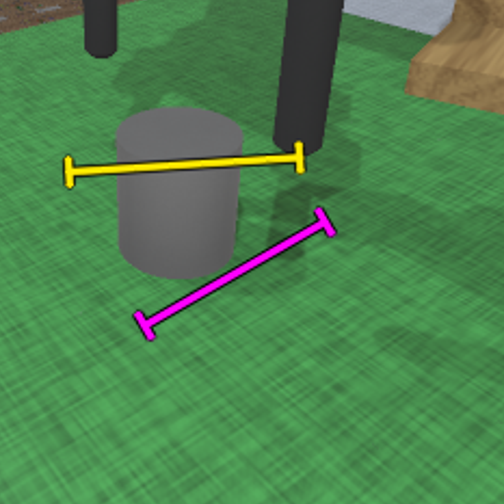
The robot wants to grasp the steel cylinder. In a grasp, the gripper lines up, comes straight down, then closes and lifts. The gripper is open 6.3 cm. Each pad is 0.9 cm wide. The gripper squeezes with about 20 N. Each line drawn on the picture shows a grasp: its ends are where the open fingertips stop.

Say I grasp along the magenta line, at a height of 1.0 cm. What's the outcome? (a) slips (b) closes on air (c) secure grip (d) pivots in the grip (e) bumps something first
b
